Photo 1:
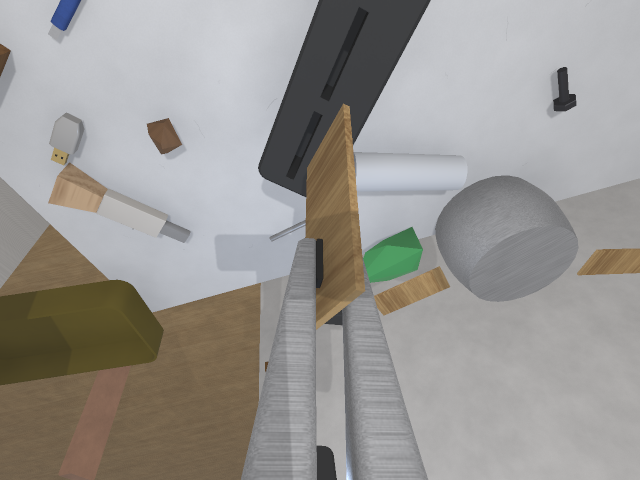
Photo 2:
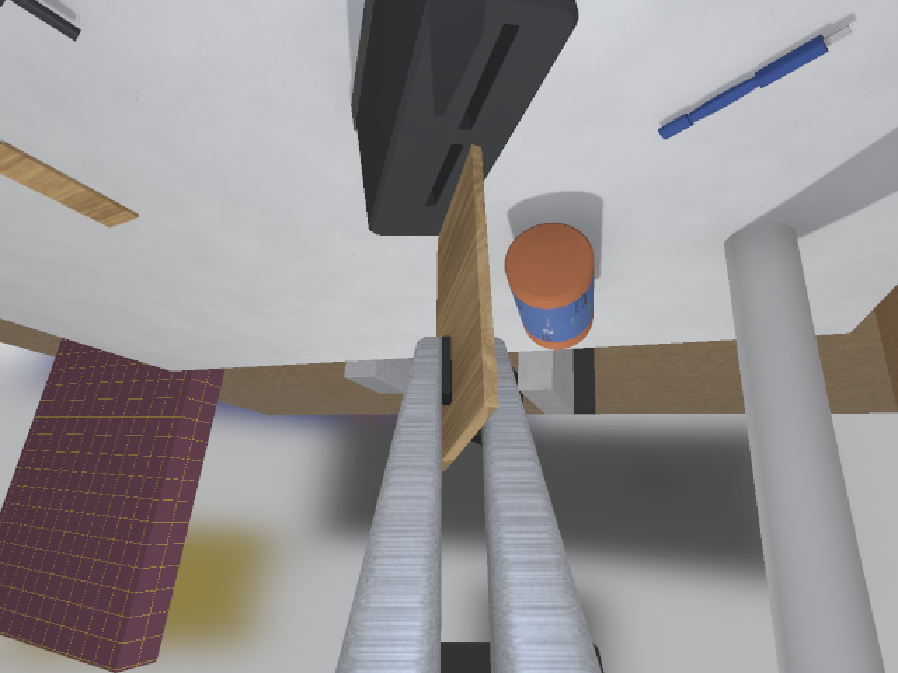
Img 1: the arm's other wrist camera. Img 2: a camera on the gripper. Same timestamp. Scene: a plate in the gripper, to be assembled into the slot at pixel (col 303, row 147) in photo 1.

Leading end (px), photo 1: [326, 139]
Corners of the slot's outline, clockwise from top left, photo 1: [314, 111], [322, 115], [293, 179], [285, 176]
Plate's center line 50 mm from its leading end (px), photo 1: [328, 227]
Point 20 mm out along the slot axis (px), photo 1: [297, 162]
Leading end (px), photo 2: [457, 197]
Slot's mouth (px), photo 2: [485, 84]
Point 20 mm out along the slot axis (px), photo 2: [496, 139]
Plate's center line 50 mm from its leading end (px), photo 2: [459, 320]
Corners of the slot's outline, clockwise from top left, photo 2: [504, 24], [520, 26], [471, 130], [458, 129]
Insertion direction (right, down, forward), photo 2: [-0.15, -0.96, 0.26]
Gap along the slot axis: 27.4 mm
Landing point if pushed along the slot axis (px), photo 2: [444, 126]
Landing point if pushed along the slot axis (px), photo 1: [330, 121]
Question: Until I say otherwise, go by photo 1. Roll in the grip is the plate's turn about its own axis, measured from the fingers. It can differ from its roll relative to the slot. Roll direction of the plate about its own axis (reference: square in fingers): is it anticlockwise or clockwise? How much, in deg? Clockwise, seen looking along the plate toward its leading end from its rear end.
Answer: Clockwise, 16°
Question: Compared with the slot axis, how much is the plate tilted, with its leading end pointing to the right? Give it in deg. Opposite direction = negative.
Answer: -11
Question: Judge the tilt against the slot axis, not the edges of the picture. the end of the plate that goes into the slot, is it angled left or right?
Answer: left
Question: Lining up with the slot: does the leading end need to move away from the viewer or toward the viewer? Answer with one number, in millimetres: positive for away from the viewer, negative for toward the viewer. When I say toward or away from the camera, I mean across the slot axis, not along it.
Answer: 18.2
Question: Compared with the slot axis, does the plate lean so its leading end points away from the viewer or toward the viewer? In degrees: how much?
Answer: Toward, 18°
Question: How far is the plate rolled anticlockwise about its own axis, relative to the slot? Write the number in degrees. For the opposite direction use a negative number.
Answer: -1
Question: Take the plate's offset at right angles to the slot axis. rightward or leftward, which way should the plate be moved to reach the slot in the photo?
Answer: leftward
